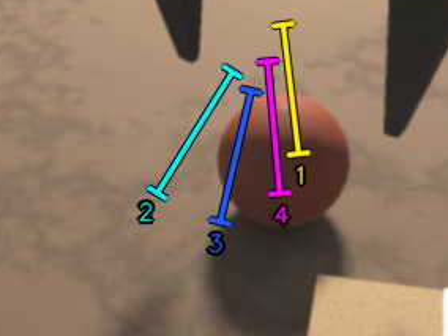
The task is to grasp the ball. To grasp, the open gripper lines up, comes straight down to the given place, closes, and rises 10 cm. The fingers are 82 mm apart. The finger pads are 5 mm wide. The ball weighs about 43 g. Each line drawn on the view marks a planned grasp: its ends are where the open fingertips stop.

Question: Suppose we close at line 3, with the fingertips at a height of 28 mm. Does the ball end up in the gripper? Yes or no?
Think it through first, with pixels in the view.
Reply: Open fingertips: (220, 221) and (251, 90)
Way in: clear.
The fingers overlap it by 18 mm from their tips.
They meet a corner or a slope.
That's too steep for friction to hold.
Answer: No
